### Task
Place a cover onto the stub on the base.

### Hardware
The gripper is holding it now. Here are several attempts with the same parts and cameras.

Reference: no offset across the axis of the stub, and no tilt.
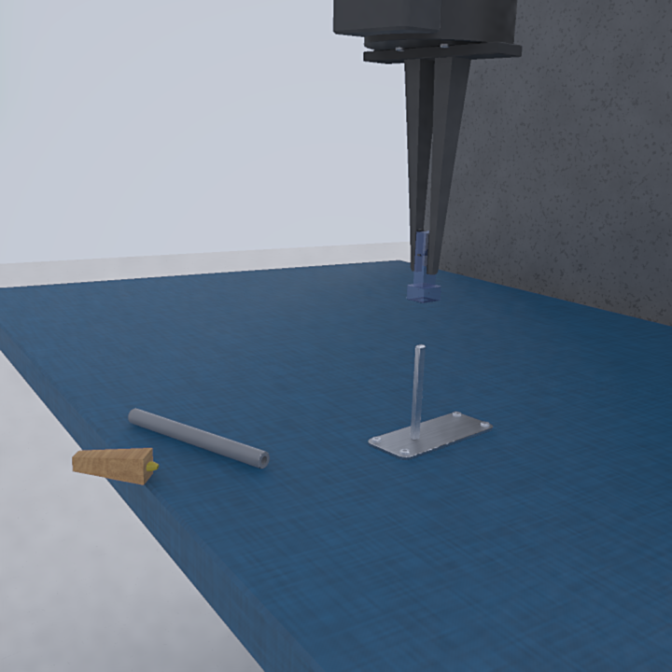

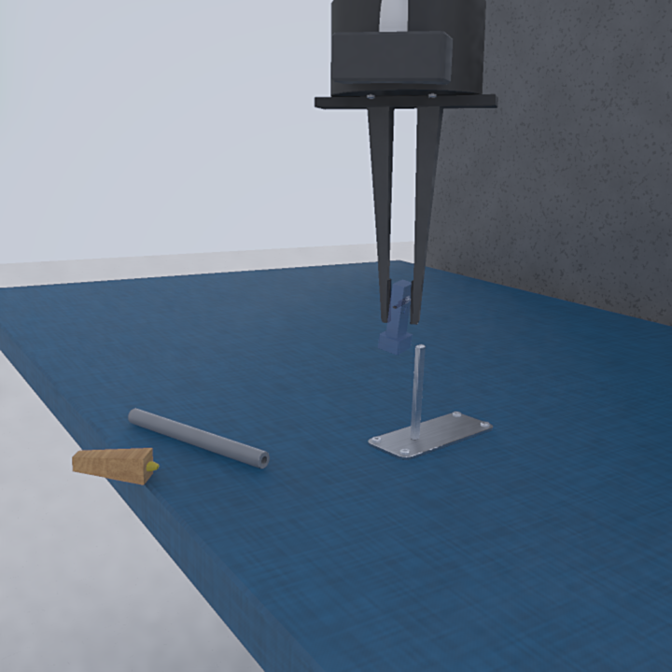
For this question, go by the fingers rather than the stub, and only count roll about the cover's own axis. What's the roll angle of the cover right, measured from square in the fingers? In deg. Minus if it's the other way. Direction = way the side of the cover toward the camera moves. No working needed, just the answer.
-20
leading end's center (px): (394, 348)
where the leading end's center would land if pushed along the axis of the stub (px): (393, 350)
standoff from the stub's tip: 1.9 mm

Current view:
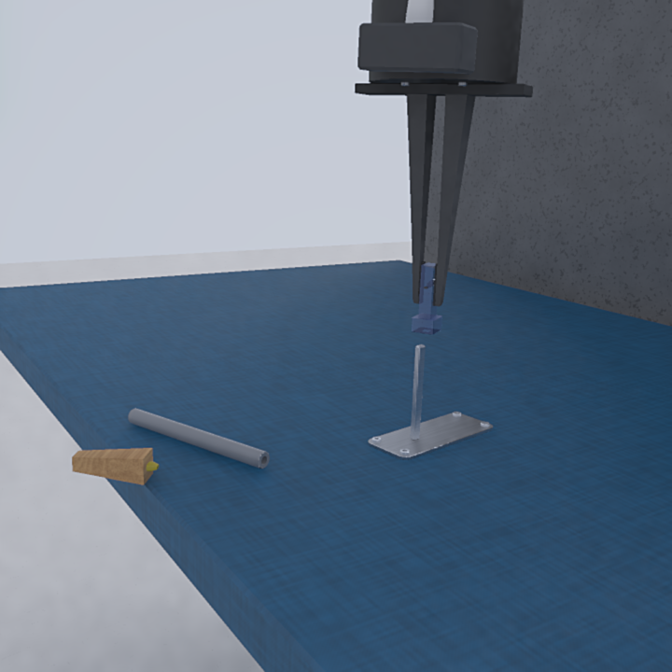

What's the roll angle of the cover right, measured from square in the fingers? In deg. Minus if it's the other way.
0
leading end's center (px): (426, 330)
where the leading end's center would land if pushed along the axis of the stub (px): (425, 345)
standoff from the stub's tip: 9.5 mm

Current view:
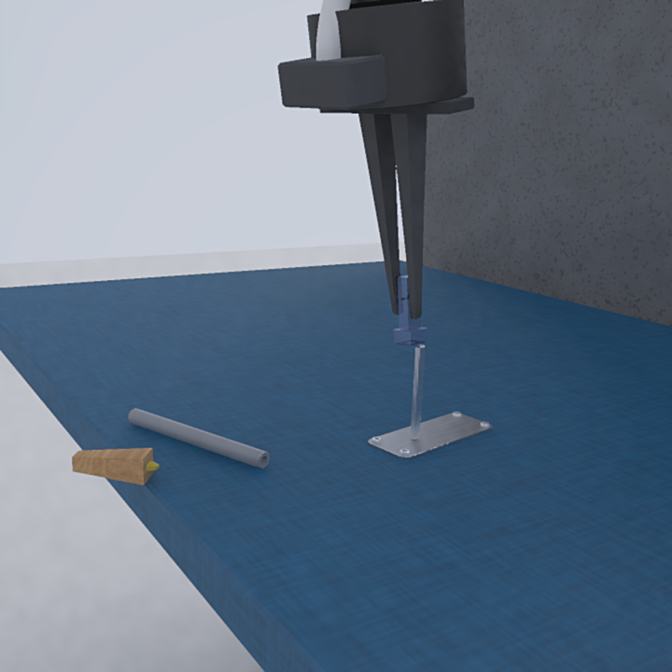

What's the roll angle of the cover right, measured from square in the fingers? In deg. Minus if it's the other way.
0
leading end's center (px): (410, 342)
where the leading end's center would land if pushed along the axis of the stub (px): (410, 345)
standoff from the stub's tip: 1.5 mm

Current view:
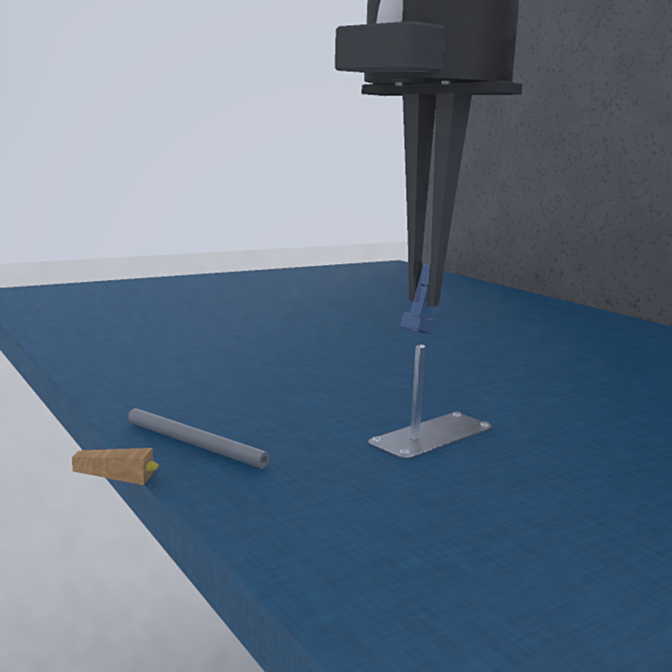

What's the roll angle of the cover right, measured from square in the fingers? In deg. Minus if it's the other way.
1
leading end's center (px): (416, 330)
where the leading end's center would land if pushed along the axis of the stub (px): (415, 345)
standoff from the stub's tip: 10.0 mm

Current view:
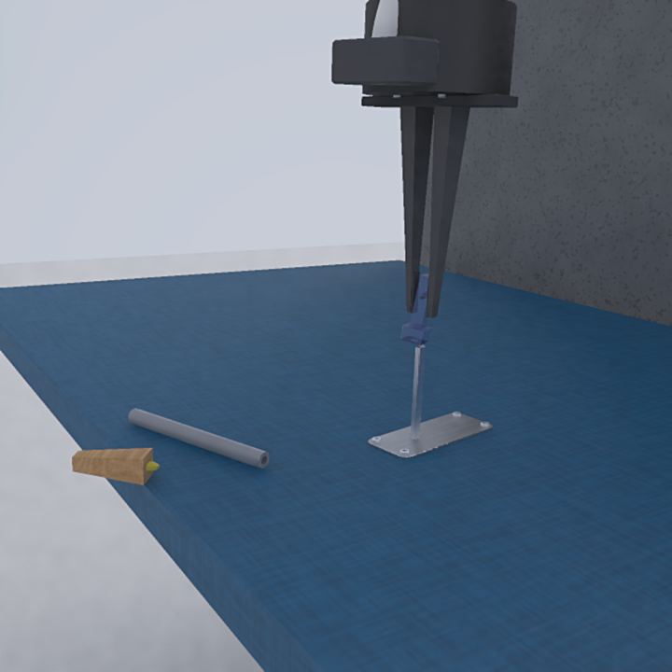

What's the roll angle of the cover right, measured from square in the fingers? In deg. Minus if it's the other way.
24
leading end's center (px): (414, 340)
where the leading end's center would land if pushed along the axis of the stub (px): (414, 344)
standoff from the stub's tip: 3.0 mm
